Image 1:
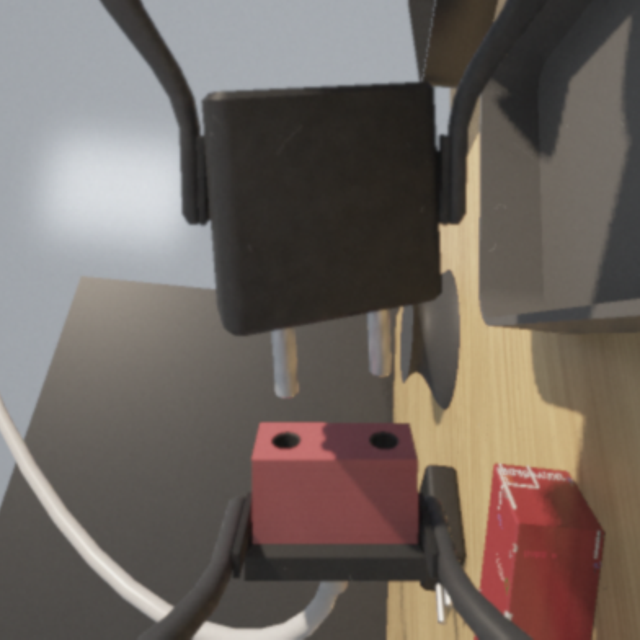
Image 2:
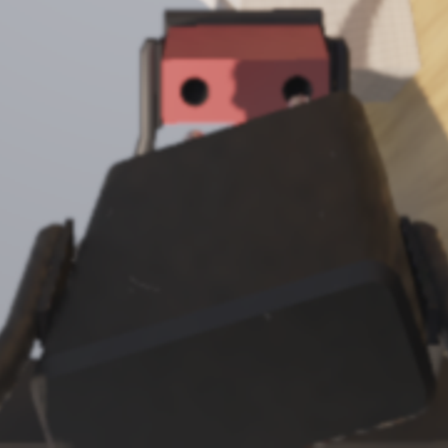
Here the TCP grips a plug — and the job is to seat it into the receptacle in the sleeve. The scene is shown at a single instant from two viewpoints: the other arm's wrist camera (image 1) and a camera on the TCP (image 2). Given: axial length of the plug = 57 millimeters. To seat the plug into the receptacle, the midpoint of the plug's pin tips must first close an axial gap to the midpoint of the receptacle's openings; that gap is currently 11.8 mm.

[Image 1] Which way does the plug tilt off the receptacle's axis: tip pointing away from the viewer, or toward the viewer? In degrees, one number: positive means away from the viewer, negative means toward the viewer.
0

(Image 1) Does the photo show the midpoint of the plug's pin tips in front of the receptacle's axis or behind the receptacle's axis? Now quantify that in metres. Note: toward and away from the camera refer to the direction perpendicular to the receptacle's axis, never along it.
in front, 0.0003 m

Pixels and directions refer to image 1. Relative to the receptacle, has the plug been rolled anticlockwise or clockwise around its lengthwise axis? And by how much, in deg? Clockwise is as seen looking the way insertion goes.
anticlockwise, 18°

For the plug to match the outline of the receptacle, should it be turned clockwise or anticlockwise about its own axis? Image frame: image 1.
clockwise

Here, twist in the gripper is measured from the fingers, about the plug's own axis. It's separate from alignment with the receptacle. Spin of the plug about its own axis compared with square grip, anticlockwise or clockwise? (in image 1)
anticlockwise

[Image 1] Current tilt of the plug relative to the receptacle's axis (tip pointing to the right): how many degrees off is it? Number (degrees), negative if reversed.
3

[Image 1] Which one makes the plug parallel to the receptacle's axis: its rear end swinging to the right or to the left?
right
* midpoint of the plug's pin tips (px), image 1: [335, 382]
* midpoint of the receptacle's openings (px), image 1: [335, 440]
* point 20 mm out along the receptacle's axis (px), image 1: [335, 340]
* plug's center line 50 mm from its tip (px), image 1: [320, 122]
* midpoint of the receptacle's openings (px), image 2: [246, 91]
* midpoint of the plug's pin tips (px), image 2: [247, 124]
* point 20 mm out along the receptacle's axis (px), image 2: [248, 147]
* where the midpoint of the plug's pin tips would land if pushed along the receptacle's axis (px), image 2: [246, 93]
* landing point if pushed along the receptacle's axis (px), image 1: [335, 441]
